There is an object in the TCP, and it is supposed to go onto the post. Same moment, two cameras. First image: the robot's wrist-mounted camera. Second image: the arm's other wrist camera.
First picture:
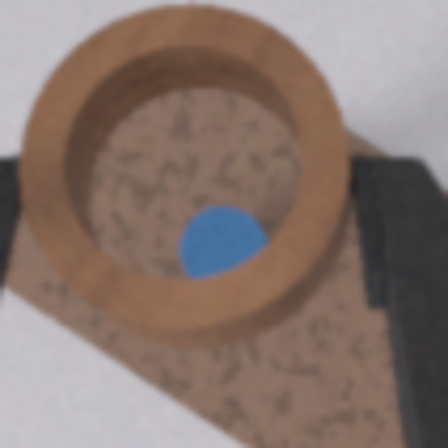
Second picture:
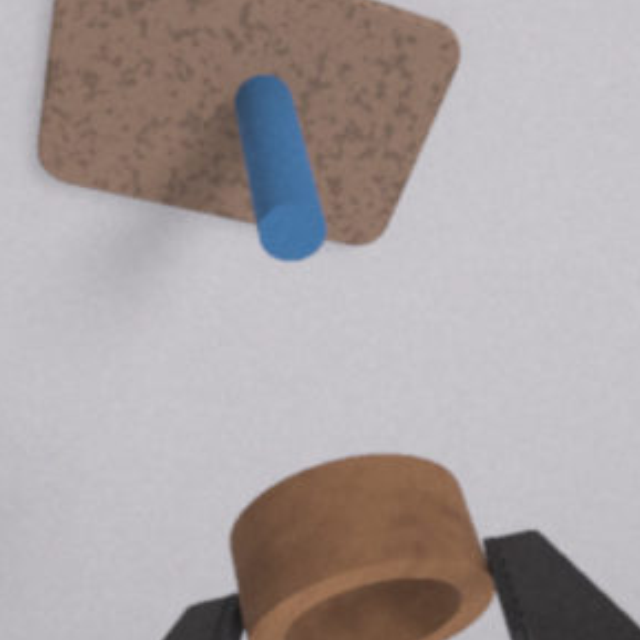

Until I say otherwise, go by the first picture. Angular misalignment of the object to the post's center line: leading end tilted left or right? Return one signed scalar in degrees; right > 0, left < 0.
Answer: 2

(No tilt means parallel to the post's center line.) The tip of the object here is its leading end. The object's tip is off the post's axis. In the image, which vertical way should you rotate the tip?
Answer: Up

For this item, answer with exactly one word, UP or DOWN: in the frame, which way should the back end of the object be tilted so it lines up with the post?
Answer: DOWN

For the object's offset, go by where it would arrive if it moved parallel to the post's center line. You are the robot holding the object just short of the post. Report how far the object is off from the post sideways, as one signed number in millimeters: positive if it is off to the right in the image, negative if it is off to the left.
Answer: +1.7 mm

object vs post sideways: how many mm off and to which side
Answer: 1.7 mm, right

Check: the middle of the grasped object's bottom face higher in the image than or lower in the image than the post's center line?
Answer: Higher

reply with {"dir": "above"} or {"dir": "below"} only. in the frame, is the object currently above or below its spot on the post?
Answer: {"dir": "above"}
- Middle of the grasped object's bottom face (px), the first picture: x=199, y=194
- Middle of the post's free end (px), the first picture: x=222, y=249
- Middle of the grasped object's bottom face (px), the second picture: x=346, y=522
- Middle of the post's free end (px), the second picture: x=292, y=233
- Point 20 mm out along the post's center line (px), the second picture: x=307, y=300
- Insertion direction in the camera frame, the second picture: [-0.18, -0.77, 0.61]
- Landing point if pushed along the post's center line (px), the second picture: x=287, y=247
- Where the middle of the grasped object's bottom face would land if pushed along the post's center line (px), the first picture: x=234, y=230
